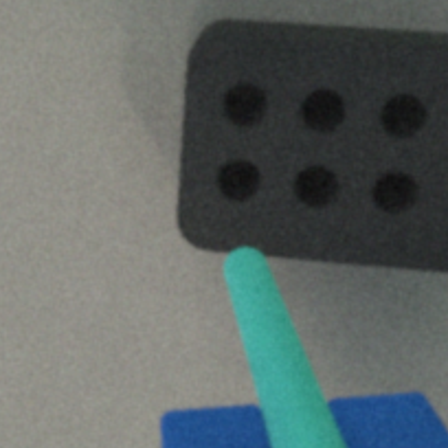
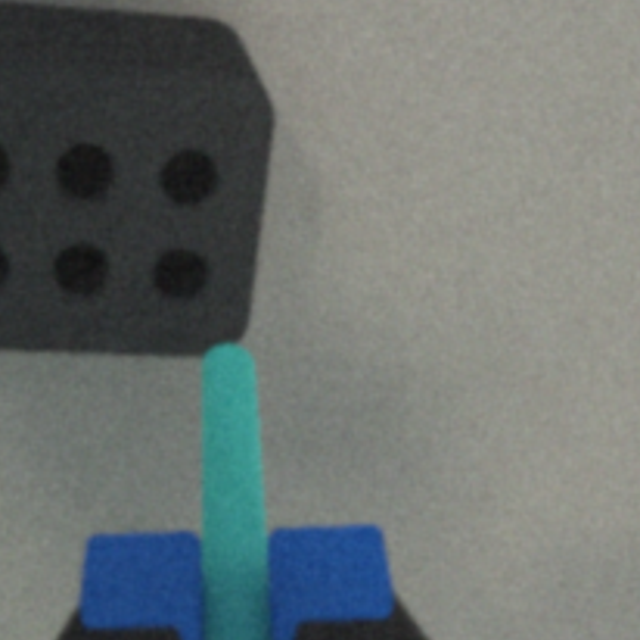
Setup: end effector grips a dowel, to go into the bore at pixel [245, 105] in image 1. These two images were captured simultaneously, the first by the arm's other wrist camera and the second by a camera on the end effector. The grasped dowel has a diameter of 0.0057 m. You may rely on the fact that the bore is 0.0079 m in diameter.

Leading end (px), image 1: [245, 268]
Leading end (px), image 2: [228, 367]
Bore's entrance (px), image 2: [180, 276]
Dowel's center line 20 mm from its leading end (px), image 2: [231, 469]
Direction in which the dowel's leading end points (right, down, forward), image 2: [-0.02, -0.60, 0.80]
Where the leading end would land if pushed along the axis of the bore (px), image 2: [178, 186]
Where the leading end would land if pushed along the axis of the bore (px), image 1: [246, 176]
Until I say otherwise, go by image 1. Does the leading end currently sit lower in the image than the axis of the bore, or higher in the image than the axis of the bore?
Lower
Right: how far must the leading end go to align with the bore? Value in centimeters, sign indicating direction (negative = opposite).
-0.06
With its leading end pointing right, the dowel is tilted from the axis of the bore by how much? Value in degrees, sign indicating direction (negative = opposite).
-6
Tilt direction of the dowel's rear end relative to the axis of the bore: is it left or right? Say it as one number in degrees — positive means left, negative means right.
-6
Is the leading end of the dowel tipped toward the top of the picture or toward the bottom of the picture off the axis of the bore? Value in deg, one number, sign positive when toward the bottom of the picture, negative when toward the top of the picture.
1
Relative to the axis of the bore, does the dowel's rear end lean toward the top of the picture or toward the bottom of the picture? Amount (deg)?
Up, 1°
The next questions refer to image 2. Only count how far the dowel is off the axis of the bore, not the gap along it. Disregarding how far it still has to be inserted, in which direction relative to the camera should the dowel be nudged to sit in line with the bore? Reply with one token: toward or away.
away
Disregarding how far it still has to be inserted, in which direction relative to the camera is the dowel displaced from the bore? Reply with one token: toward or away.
toward
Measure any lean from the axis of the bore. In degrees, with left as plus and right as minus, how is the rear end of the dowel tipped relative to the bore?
+6°
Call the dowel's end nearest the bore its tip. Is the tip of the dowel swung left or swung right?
It's swung right.
